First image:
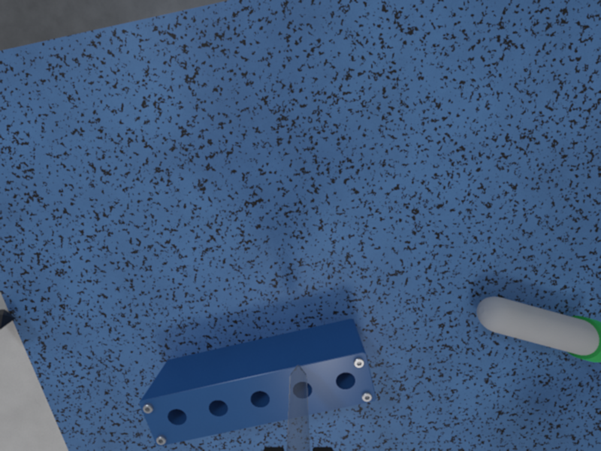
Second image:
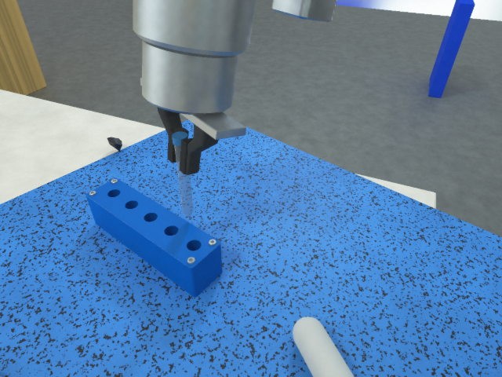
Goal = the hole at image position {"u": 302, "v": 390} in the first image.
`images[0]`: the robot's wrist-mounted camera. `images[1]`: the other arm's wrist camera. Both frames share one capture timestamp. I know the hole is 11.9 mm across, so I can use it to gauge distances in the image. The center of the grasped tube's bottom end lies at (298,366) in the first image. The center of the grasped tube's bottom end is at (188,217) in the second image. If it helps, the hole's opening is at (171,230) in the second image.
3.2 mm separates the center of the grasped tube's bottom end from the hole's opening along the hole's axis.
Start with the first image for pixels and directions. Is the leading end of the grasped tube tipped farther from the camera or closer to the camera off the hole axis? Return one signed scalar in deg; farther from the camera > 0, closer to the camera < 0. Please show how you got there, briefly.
Leading end at (298,366)
30 mm back along its center line: (298,410)
If it were straight, that would be at (298,410)
The difference has a component of 0.8 px closer to the camera
At about 1.77 px/mm, that's 0.8 / 1.77 = 0.5 mm
Its tail end leans asin(0.5 / 30) = 1° that way, so its leading end points farther from the camera
Final answer: +1
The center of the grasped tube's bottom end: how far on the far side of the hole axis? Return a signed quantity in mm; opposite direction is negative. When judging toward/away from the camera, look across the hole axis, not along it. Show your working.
The first image: leading end at (298,366), hole at (302,390)
The second image: leading end at (188,217), hole at (171,230)
Let g be the gap along the axis, d the offset away from the first image's camera, and s the offset to the right in the first image
s ≈ -2.4 mm
In the first image it looks -11.8 mm out along the axis: 0.67 g + 0.74 d + 0.01 s = -11.8
In the second image it looks 8.8 mm out along the axis: 0.72 g - 0.26 d - 0.64 s = 8.8
Solving: g = 3.3 mm, d = -18.9 mm
Final answer: -18.9
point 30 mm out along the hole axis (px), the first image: (303,437)
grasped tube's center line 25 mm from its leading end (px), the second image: (186,194)
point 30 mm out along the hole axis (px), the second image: (166,203)
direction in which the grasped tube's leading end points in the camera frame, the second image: [-0.03, 0.79, 0.61]
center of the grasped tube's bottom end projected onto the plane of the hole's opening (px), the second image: (189,219)
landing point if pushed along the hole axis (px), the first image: (298,363)
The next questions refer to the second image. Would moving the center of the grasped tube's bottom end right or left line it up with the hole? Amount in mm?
16.2 mm left
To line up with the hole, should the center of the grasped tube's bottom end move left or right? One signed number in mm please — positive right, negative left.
-16.2
